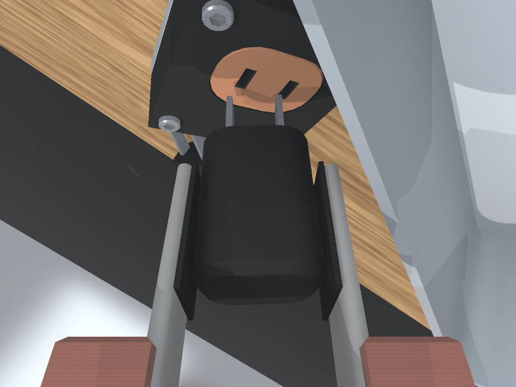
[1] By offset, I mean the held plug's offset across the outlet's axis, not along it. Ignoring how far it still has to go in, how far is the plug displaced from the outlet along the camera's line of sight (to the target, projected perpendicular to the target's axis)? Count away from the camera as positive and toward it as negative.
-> +0.9 mm
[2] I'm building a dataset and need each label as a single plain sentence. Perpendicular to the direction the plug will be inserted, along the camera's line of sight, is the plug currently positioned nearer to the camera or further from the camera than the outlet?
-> It is positioned further from the camera.
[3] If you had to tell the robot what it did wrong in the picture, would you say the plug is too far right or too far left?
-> I'd say it's too far left.
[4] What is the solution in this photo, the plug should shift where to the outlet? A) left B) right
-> B
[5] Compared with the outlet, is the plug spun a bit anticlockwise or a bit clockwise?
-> anticlockwise
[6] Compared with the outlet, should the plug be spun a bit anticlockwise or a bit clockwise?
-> clockwise
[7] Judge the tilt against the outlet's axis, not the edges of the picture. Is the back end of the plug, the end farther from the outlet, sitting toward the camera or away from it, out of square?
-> Toward the camera
